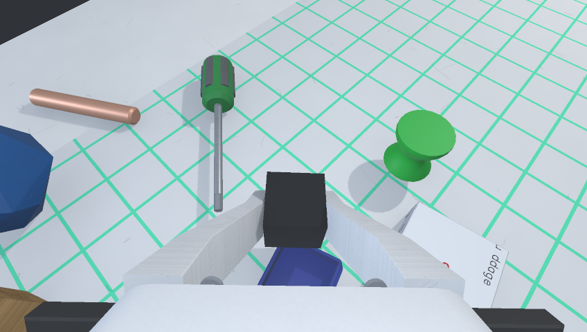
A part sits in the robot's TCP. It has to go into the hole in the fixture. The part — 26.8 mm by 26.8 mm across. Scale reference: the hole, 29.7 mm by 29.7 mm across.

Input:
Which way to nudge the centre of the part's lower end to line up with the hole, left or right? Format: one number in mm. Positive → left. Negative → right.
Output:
-3.3
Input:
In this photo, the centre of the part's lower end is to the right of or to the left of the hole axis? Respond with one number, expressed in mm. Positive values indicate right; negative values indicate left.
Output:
-3.3
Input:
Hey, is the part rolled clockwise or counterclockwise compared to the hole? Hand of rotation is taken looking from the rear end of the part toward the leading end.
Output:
counterclockwise
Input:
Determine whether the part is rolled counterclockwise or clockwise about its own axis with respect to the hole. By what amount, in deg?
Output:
26° counterclockwise
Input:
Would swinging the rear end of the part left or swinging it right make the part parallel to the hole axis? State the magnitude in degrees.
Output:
3° left
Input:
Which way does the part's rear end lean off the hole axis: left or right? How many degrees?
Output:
3° right
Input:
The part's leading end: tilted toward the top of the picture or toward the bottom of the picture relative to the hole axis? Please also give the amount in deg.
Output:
6° down
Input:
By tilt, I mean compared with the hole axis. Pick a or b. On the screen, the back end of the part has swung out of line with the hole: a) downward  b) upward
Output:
b
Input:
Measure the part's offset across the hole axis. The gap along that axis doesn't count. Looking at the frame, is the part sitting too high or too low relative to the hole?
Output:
Too high
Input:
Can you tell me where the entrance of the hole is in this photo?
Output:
[299, 276]
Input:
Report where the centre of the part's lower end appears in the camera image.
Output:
[293, 221]
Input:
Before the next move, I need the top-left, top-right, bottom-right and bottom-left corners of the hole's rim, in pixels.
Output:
[286, 236], [339, 262], [314, 322], [258, 291]
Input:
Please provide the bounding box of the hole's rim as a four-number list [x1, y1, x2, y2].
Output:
[258, 236, 339, 322]
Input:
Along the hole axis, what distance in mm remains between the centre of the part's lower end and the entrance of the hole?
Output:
Unclear from nearly end-on: probably 0 to 16 mm. A side view would help.
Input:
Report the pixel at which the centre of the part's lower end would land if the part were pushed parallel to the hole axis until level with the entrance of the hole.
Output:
[293, 227]
